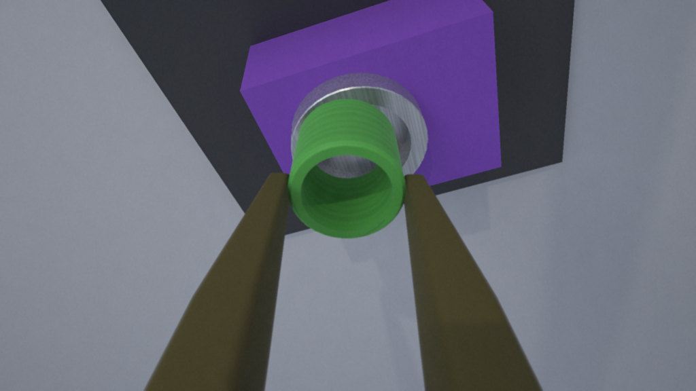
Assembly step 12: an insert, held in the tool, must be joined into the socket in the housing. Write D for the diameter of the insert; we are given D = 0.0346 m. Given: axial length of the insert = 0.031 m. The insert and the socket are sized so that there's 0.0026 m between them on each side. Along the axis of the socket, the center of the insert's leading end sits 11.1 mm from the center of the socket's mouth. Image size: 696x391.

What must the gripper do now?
Tilt the insert's back end 3° right and 8° away from the camera, pivoting on its leading end. Move the insert 4.6 mm right and 10.6 mm away from the camera. Then push it straight in.
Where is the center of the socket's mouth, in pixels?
(360, 149)
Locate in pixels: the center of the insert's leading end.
(347, 145)
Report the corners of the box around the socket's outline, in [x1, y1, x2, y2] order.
[308, 103, 411, 187]
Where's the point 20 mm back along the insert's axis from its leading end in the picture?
(346, 176)
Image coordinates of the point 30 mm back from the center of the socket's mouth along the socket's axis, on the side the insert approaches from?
(368, 202)
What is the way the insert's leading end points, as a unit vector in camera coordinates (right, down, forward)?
[-0.01, -0.57, 0.82]
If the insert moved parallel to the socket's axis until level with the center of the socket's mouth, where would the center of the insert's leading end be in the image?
(344, 128)
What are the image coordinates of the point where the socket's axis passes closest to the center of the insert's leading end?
(363, 167)
